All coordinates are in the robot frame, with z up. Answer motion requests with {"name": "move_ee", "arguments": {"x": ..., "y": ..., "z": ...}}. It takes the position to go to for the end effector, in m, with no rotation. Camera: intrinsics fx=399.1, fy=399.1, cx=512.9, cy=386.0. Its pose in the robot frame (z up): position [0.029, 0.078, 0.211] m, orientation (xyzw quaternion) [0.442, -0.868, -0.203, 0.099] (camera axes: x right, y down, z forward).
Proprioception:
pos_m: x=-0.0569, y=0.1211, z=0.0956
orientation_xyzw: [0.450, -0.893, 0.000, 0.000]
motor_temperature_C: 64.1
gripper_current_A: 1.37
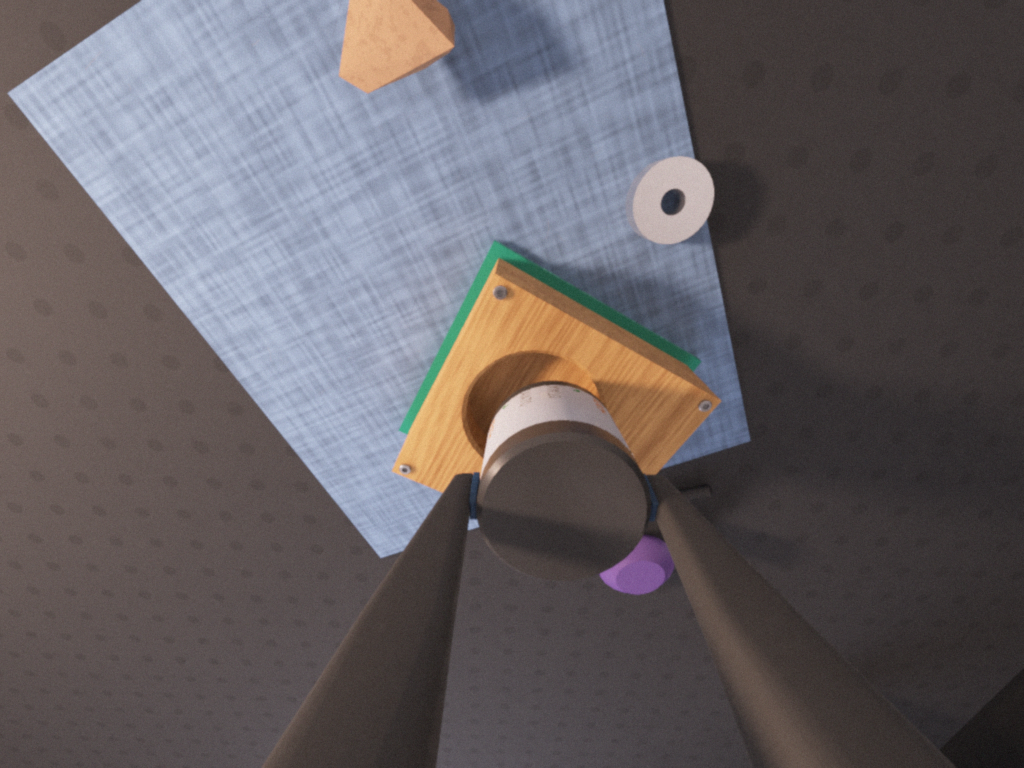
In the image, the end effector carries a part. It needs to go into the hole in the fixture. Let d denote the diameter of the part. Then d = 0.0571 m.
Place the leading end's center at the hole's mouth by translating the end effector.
{"name": "move_ee", "arguments": {"x": -0.0480, "y": 0.1241, "z": 0.0863}}
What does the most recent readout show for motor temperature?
64.1 C
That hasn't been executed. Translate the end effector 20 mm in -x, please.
{"name": "move_ee", "arguments": {"x": -0.0769, "y": 0.1211, "z": 0.0956}}
